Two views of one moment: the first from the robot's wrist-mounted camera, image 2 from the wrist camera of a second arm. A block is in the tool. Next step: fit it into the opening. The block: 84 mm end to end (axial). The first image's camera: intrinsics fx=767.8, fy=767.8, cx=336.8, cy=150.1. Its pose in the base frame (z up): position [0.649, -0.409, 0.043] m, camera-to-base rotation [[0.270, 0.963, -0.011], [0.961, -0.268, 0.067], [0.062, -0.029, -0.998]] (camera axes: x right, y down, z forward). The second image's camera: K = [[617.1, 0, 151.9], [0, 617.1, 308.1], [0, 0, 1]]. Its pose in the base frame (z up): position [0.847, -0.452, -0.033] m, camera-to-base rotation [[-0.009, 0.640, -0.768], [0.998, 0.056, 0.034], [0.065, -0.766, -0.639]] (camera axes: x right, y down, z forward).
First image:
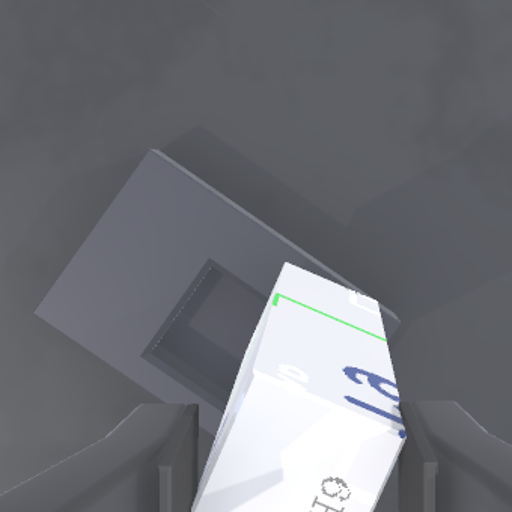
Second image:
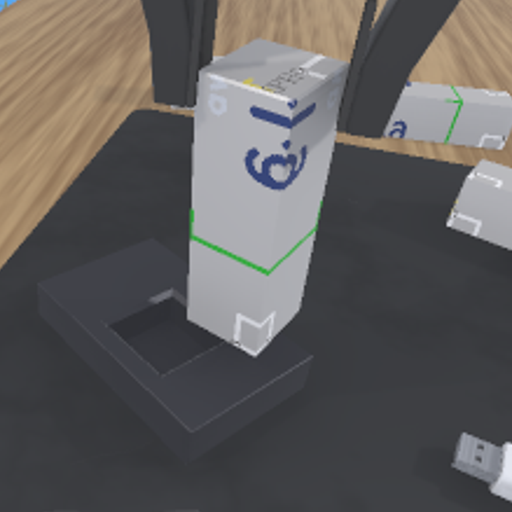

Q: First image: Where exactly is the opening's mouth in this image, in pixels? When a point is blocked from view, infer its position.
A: (223, 340)
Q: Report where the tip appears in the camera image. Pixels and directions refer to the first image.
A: (311, 326)
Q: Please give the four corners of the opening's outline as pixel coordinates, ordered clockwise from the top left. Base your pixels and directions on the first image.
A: (210, 266), (297, 326), (236, 414), (149, 354)
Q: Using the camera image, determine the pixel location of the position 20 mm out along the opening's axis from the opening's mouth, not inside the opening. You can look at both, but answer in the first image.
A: (216, 357)
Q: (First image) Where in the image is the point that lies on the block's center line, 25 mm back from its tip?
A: (308, 356)
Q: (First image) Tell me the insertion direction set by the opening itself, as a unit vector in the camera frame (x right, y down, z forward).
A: [-0.06, 0.03, 1.00]
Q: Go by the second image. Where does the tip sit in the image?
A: (243, 316)
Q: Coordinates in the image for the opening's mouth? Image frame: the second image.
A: (167, 329)
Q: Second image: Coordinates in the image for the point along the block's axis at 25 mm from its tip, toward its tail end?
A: (250, 257)
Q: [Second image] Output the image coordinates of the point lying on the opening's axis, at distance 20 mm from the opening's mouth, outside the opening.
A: (172, 282)
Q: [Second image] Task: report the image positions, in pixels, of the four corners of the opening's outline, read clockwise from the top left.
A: (108, 321), (172, 292), (227, 336), (162, 371)
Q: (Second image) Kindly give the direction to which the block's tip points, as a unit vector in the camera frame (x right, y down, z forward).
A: [0.01, 0.72, 0.69]
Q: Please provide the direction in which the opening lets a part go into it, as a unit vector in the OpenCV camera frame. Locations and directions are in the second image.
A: [-0.06, 0.77, 0.64]
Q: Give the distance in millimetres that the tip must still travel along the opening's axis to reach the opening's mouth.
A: 9 mm
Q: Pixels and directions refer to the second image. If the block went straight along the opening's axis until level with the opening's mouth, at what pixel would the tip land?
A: (239, 335)
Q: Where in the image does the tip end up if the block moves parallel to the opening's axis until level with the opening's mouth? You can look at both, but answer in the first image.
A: (310, 319)
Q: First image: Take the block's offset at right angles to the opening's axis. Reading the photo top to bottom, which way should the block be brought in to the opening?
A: Toward the bottom
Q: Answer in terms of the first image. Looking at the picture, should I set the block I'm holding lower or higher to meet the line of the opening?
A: lower
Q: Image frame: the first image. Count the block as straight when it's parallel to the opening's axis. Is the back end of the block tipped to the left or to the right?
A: left
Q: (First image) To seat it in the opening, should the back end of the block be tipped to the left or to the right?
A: right
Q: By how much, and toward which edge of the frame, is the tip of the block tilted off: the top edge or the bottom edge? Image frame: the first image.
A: 5.1° toward the top edge
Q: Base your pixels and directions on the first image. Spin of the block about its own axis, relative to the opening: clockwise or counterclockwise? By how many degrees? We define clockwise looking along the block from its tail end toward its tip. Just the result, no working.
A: Counterclockwise, 11.4°
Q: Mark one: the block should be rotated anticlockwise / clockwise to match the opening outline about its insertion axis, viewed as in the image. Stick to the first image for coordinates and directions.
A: clockwise
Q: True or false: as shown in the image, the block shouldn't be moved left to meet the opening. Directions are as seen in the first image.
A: False
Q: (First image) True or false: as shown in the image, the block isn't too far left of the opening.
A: True
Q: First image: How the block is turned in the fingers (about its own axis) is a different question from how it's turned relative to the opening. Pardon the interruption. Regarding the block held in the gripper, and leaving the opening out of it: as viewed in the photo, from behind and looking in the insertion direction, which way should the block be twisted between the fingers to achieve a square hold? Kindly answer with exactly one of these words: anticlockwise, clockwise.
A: anticlockwise
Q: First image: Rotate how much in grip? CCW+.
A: +23.1°
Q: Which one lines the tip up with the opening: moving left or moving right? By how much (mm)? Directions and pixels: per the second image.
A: Left, 25 mm
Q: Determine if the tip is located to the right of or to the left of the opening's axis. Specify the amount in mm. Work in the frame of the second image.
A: Right, 25 mm
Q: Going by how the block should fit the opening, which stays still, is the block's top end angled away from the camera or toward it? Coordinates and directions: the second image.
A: The top end is angled 4.7 degrees toward the camera.
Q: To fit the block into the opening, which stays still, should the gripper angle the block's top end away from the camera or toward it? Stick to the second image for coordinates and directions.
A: Angle the top end 4.7 degrees away from the camera.
